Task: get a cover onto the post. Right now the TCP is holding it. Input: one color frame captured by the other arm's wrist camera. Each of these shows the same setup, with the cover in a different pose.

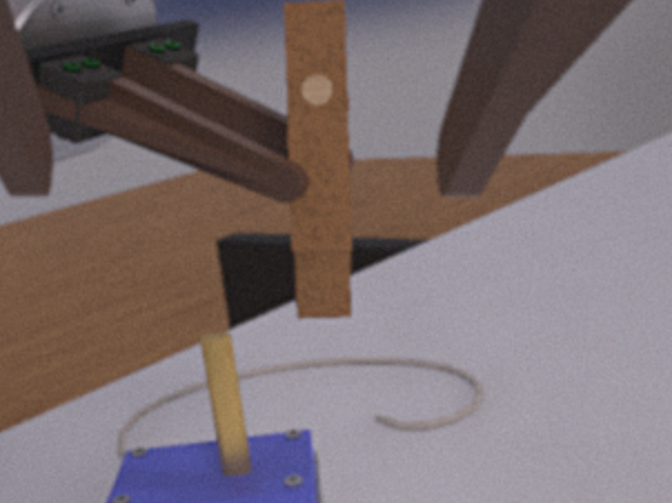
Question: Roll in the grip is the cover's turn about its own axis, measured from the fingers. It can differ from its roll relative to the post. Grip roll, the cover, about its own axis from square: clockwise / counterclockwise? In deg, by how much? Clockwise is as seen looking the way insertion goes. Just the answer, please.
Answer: counterclockwise, 30°
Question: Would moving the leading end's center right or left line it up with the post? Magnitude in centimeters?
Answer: left, 3.2 cm
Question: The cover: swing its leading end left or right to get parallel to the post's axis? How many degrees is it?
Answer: right, 6°
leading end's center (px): (324,315)
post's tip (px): (215,336)

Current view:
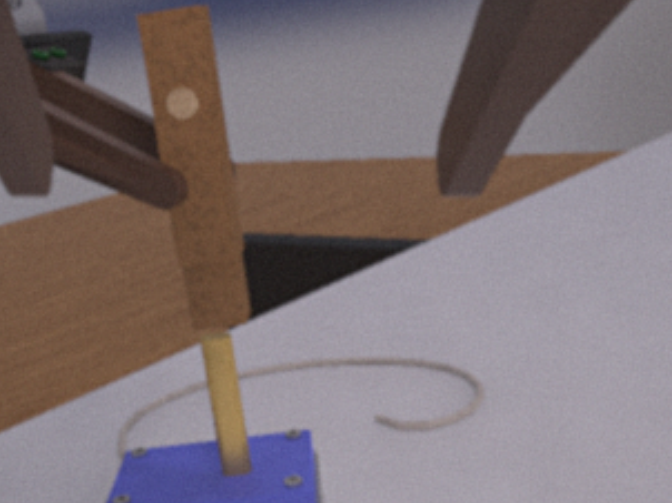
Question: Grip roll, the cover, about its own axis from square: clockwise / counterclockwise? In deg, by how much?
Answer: counterclockwise, 24°
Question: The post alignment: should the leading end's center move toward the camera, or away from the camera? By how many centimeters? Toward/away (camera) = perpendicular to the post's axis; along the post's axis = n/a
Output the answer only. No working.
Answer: away, 0.1 cm
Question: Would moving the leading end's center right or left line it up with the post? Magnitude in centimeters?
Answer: left, 0.3 cm
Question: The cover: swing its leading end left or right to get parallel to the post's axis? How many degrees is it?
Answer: 0°
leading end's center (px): (222,321)
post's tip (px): (215,336)
